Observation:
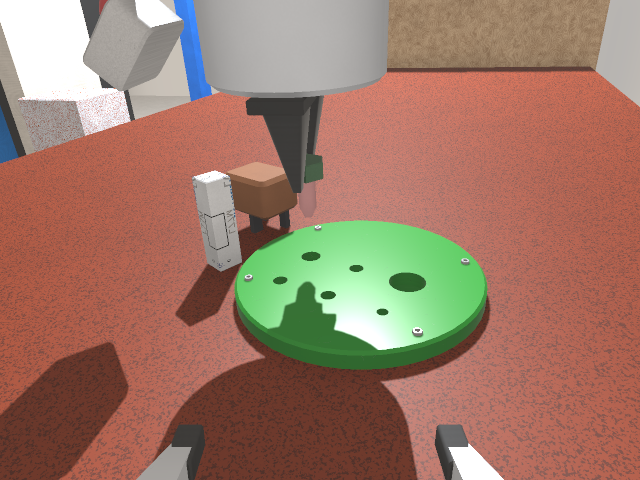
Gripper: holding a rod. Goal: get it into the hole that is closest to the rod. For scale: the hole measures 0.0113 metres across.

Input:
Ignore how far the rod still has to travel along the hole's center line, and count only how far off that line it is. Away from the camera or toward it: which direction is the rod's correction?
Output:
Away from the camera.
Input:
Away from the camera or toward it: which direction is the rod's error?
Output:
Toward the camera.
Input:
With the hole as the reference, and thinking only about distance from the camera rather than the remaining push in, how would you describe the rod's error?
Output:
Closer to the camera than the target
